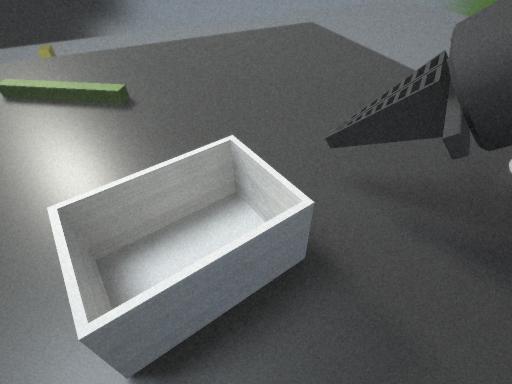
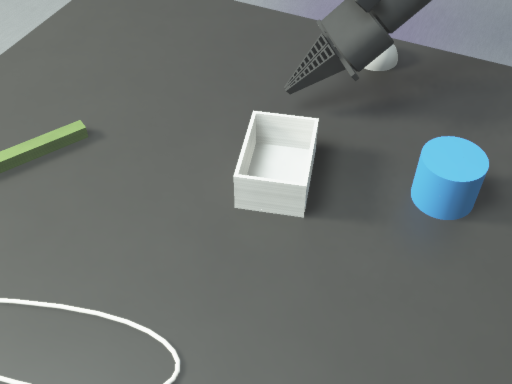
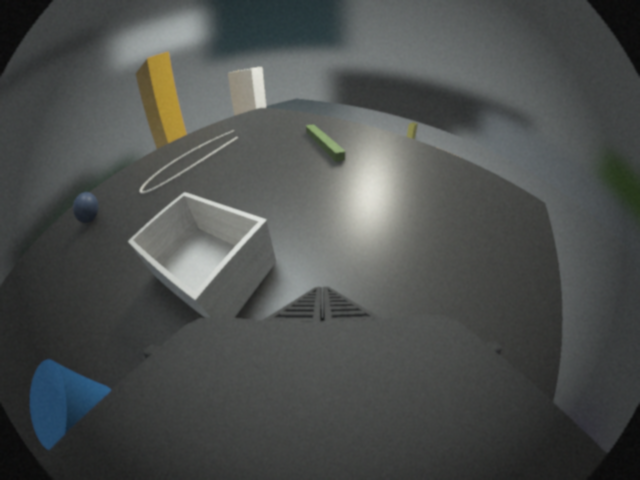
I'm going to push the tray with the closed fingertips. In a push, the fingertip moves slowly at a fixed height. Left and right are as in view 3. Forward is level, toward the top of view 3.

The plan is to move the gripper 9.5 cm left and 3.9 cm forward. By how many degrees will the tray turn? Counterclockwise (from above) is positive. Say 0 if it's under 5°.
0
